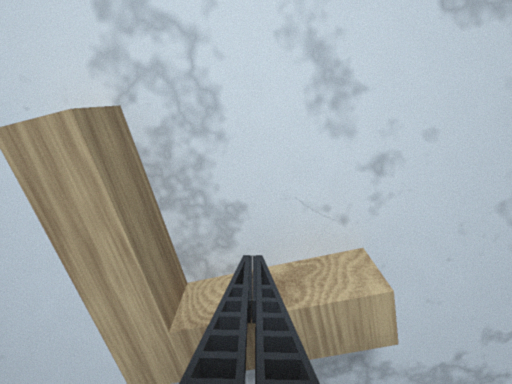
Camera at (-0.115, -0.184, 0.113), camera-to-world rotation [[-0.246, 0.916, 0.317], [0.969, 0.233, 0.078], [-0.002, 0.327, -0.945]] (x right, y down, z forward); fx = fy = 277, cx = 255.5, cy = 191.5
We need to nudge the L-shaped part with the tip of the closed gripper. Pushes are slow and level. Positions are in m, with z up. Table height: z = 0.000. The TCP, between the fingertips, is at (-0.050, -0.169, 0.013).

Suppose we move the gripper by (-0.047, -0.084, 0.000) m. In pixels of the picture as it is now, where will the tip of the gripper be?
(47, 99)

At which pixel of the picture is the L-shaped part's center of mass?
(196, 279)

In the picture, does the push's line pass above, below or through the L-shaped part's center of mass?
Above it

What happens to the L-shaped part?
It slides, and turns counterclockwise by about 15° (seen from above).
